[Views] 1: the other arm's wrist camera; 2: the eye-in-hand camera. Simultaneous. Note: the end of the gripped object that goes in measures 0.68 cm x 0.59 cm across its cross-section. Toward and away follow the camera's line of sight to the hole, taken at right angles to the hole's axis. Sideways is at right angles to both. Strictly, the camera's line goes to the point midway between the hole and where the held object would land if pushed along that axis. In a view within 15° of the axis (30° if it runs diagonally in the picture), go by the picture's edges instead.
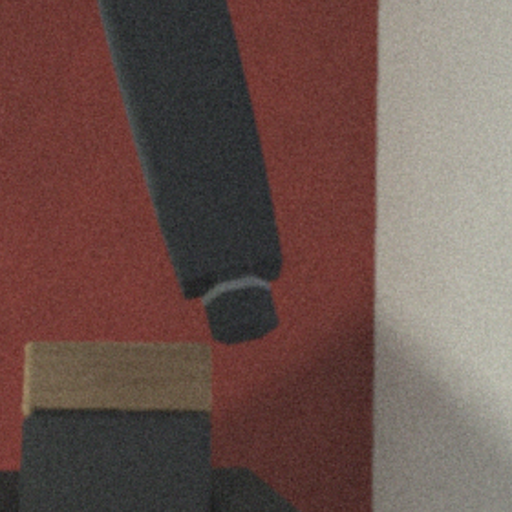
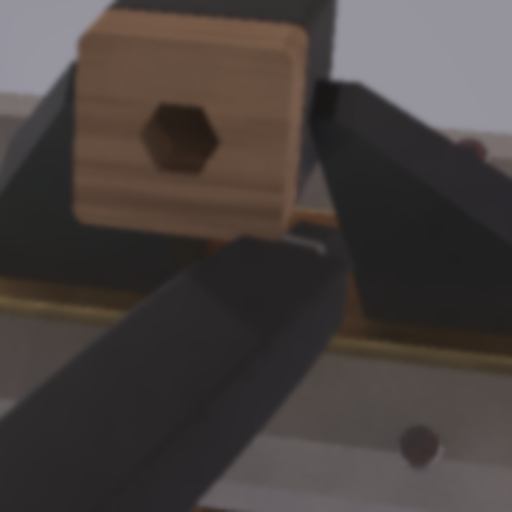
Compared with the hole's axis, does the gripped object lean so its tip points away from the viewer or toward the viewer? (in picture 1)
Away
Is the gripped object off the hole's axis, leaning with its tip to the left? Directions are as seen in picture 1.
No
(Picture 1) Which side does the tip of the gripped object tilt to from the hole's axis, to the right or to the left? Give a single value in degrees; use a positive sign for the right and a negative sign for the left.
13.6
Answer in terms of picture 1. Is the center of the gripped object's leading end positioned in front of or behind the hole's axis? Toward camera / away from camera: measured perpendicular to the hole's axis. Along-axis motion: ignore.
In front
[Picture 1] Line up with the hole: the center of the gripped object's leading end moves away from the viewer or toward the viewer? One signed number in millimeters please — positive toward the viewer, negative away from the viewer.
-8.3
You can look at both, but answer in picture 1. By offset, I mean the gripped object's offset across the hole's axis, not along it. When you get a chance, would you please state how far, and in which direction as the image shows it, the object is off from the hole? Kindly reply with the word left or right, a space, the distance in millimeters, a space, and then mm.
right 12.6 mm
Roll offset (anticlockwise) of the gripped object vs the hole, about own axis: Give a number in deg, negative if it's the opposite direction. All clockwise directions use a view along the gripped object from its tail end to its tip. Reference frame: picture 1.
-1.4
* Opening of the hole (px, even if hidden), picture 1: (120, 371)
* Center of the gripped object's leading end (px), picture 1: (246, 333)
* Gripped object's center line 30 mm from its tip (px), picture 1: (177, 65)
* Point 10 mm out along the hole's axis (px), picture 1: (123, 282)
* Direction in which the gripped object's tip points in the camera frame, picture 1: [0.22, 0.94, -0.27]
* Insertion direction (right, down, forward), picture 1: [-0.02, 0.95, -0.32]
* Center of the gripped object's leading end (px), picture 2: (317, 254)
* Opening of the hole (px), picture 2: (179, 139)
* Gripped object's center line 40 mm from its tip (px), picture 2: (87, 472)
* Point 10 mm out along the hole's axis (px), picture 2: (151, 180)
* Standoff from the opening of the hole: 1.1 mm
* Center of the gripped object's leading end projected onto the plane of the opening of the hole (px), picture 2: (320, 249)
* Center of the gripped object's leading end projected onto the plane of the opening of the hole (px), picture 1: (246, 344)
